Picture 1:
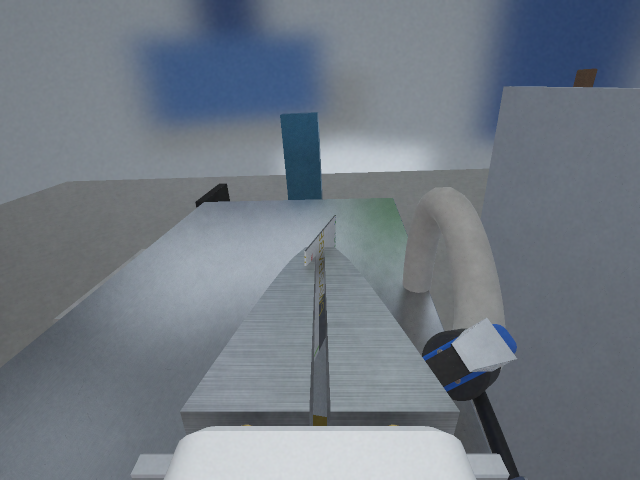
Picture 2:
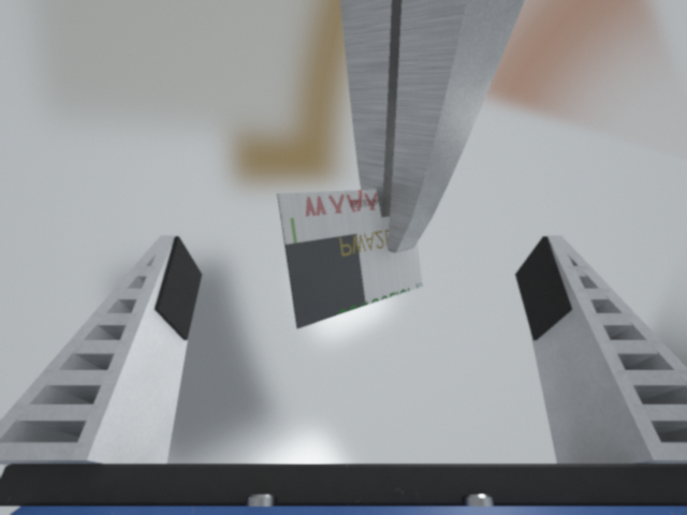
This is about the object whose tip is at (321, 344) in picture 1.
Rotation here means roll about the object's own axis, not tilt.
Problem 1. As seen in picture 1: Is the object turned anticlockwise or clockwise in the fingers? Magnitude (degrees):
Clockwise, 19 degrees
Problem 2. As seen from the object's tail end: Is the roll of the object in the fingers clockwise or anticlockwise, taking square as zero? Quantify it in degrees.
Clockwise, 19 degrees
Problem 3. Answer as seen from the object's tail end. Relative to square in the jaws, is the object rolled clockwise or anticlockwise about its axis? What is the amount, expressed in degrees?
Clockwise, 19 degrees
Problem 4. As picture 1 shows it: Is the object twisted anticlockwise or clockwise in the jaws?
Clockwise
